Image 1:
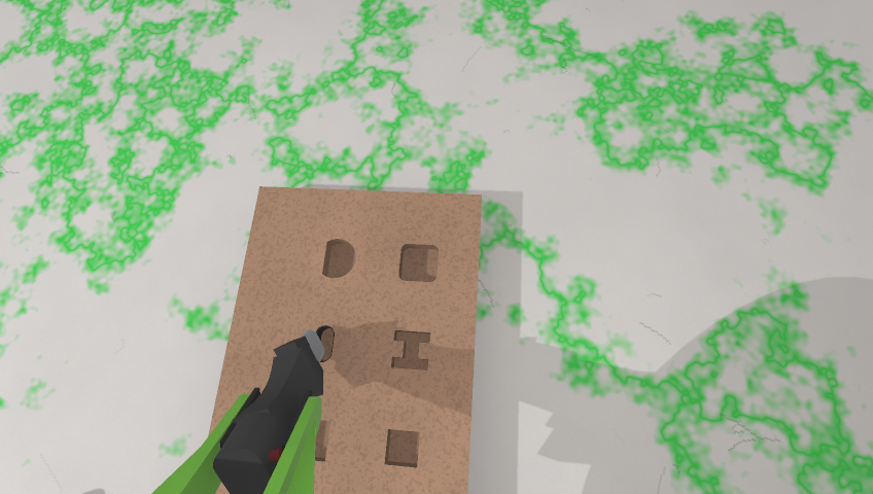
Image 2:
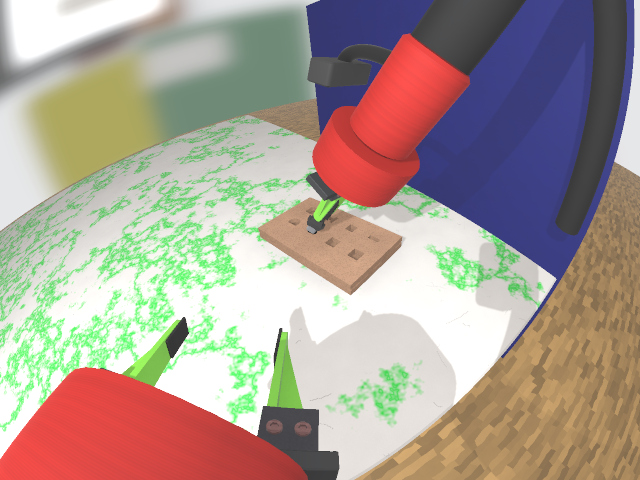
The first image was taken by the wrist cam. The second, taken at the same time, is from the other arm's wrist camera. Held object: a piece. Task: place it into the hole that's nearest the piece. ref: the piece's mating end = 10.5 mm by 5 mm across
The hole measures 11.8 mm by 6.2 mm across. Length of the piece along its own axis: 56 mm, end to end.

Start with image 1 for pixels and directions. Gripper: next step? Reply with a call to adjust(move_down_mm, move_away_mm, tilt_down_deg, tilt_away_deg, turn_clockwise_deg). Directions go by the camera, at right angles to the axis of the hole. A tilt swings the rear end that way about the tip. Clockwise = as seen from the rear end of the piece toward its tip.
adjust(-0.4, -2.3, -32, 12, 24)
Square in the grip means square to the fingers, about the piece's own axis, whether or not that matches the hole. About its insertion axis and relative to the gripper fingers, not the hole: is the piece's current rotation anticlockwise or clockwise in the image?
anticlockwise
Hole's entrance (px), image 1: (323, 343)
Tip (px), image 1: (314, 342)
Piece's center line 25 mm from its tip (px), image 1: (290, 387)
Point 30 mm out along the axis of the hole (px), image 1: (288, 336)
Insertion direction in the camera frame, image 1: [0.08, 0.28, 0.96]
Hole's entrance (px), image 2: (312, 231)
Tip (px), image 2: (310, 230)
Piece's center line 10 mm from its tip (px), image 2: (313, 225)
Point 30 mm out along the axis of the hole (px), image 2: (309, 208)
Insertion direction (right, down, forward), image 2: [0.10, 0.78, 0.62]
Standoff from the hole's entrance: 2.9 mm
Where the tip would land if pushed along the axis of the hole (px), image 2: (310, 232)
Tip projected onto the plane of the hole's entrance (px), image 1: (317, 343)
